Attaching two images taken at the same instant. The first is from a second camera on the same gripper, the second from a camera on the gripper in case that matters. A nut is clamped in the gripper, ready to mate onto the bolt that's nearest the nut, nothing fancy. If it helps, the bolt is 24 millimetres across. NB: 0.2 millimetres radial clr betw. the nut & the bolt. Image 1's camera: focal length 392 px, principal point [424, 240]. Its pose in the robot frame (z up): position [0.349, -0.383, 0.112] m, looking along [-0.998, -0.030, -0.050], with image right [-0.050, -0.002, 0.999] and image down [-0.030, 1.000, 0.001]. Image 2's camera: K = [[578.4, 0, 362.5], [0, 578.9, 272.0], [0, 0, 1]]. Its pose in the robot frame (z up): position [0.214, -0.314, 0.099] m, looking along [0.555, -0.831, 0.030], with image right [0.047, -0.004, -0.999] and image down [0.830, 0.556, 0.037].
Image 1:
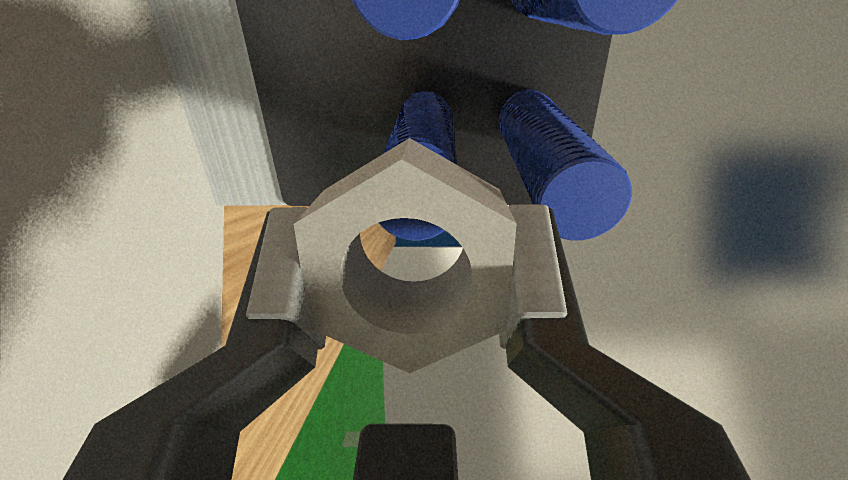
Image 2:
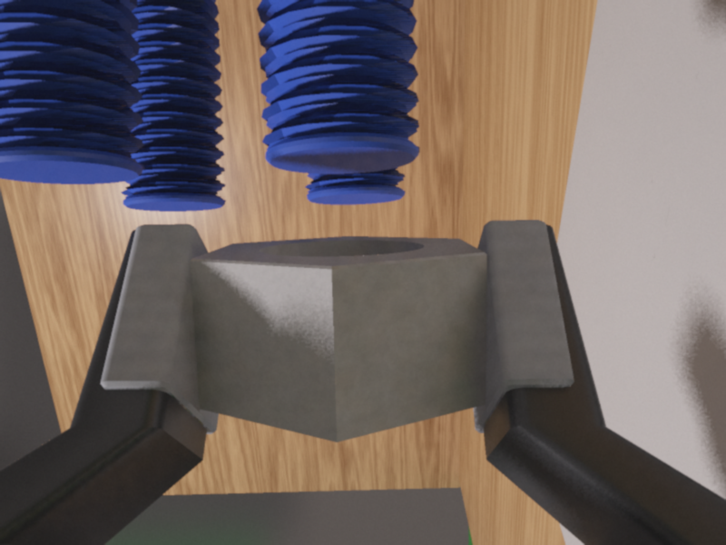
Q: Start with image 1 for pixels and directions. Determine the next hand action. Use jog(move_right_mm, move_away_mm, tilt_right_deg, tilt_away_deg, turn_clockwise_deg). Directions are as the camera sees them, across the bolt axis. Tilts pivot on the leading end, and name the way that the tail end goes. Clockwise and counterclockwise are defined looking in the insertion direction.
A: jog(-0.7, -1.7, 0, 7, 0)

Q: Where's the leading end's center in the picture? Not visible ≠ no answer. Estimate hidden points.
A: [412, 235]

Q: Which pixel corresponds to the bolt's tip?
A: [413, 203]

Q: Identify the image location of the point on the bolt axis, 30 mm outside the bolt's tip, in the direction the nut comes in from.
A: [403, 273]

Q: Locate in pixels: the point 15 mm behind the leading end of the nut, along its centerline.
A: [408, 266]

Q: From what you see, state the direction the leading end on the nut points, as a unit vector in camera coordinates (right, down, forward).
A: [0.03, -0.41, 0.91]

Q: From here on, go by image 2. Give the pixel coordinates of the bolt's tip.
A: [342, 162]

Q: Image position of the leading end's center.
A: [342, 247]

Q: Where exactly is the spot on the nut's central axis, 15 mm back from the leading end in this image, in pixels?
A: [345, 345]

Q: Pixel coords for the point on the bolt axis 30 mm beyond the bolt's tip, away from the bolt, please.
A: [350, 360]

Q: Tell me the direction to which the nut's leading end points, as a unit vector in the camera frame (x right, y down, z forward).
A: [-0.02, -0.99, -0.14]

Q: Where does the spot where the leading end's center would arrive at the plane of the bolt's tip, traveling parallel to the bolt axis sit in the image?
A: [338, 159]

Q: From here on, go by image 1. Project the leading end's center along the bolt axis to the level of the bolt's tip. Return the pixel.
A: [415, 210]

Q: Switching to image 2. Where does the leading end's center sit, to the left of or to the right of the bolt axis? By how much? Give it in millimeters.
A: 0.6 mm left

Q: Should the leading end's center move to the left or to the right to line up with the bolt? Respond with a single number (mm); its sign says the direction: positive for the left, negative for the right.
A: -0.6

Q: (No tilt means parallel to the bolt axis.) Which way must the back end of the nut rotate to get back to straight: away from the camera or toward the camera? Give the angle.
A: Toward the camera, 7°
